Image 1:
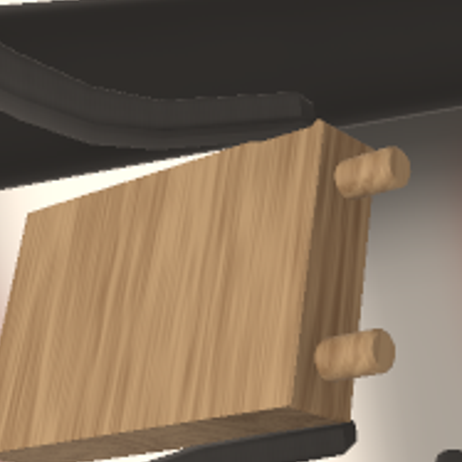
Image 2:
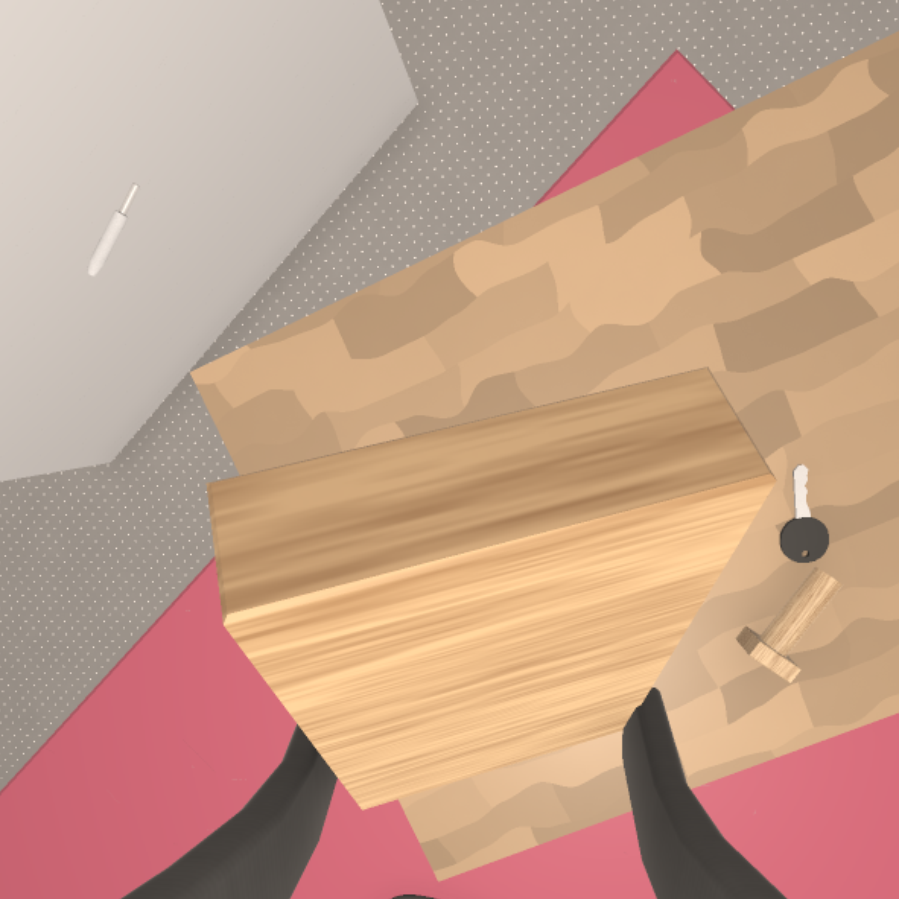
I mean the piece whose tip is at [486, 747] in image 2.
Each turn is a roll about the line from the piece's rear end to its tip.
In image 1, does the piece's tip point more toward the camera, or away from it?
toward
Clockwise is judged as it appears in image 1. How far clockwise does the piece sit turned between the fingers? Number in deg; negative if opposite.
19
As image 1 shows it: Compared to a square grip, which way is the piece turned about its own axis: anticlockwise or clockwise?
clockwise
